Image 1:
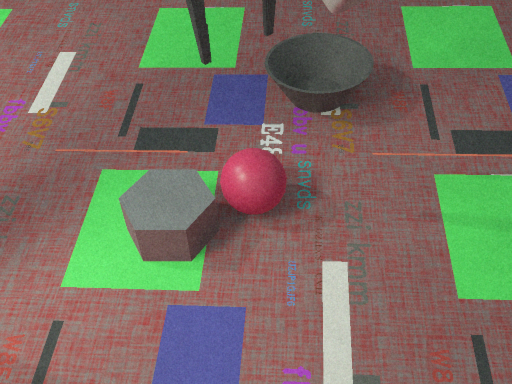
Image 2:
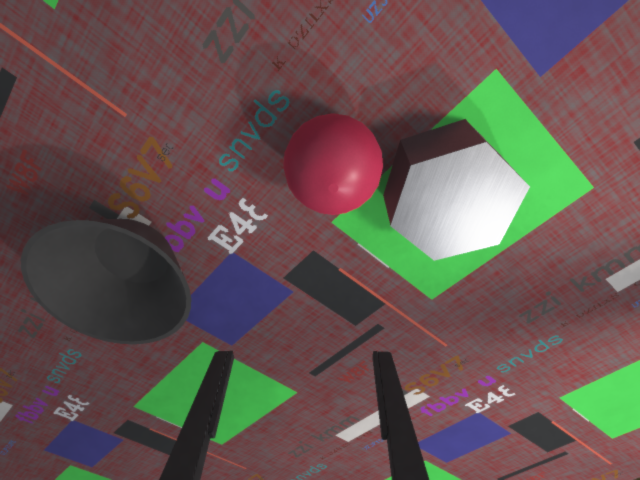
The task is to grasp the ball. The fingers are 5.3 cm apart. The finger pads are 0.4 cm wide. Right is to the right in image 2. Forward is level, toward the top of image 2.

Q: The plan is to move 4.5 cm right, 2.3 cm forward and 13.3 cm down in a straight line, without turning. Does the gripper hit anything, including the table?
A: Yes.
